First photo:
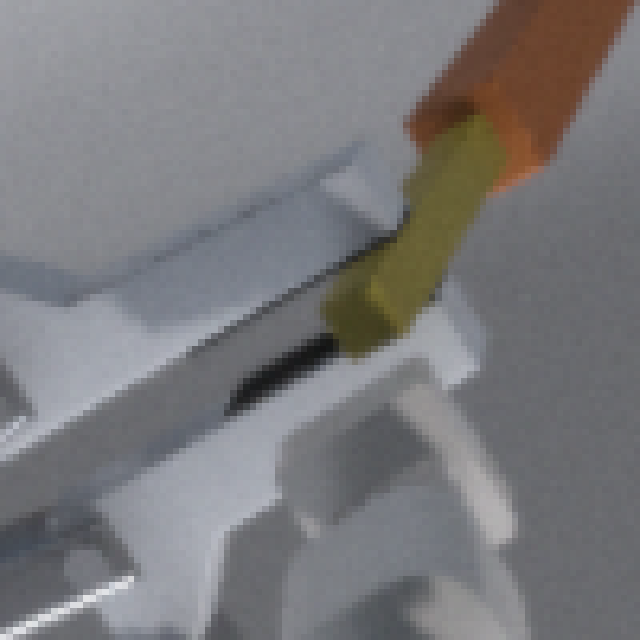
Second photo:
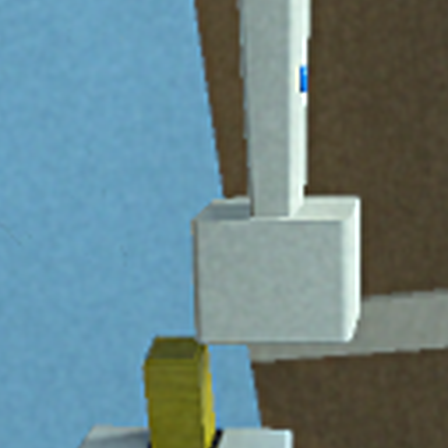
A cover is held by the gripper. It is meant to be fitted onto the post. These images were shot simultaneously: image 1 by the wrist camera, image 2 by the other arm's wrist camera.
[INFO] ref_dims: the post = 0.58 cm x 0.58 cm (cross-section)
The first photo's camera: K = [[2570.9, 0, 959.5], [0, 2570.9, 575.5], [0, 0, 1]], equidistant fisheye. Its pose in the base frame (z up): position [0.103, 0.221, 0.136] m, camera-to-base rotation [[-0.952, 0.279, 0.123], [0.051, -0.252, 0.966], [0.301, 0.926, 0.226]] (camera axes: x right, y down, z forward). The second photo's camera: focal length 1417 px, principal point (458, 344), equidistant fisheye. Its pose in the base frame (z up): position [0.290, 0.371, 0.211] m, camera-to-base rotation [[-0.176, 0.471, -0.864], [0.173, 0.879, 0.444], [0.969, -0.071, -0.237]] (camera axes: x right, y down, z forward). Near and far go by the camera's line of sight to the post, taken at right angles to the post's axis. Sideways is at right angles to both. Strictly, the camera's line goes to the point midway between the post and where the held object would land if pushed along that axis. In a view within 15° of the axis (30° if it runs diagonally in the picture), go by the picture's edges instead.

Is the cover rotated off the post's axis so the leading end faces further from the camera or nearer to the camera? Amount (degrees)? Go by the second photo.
15° nearer
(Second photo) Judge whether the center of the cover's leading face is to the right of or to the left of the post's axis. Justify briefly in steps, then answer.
Leading end at (281, 326), post at (174, 347)
Gap along the axis ≈ 4.1 mm
Pushed straight on, it lands at (283, 362)
Its miss has a component of 106.8 px to the right
Scale that way ≈ 9.9 px/mm
Offset = 106.8 / 9.9 = 10.8 mm
Final answer: Right
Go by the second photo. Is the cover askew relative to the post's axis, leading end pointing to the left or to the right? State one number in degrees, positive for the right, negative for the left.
-2
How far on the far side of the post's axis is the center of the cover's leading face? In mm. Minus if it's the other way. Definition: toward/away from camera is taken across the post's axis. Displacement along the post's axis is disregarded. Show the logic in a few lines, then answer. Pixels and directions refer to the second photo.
The second photo: leading end at (281, 326), post at (174, 347)
The first photo: leading end at (393, 467), post at (360, 323)
Let g be the gap along the axis, d the offset away from the second photo's camera, and s the offset to the right in the second photo
s ≈ 10.8 mm
In the second photo it looks 1.0 mm out along the axis: 0.88 g + 0.47 d - 0.02 s = 1.0
In the first photo it looks 8.8 mm out along the axis: 0.39 g - 0.88 d + 0.26 s = 8.8
Solving: g = 4.1 mm, d = -5.0 mm
Final answer: -5.0
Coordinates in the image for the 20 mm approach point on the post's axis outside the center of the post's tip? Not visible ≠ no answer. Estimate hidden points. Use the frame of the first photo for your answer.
(307, 408)
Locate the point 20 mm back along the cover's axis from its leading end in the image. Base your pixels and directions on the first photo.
(398, 533)
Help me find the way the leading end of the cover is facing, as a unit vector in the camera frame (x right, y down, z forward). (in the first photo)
[-0.23, -0.29, 0.93]
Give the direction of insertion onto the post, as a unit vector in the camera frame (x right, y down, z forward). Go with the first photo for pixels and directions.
[-0.01, -0.42, 0.91]
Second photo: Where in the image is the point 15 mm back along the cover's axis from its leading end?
(277, 173)
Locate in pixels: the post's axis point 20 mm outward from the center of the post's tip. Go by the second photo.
(158, 162)
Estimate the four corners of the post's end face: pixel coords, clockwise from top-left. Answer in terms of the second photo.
(156, 336), (201, 336), (193, 359), (147, 358)
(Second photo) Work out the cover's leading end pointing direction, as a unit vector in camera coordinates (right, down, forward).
[0.00, 0.97, 0.24]
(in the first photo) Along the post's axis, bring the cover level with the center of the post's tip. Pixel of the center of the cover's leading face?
(403, 449)
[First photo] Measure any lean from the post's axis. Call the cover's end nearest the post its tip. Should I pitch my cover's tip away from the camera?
No.
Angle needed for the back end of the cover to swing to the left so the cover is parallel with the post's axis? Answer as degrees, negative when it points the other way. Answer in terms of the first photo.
7
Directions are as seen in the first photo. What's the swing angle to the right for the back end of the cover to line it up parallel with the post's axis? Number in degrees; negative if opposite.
-7
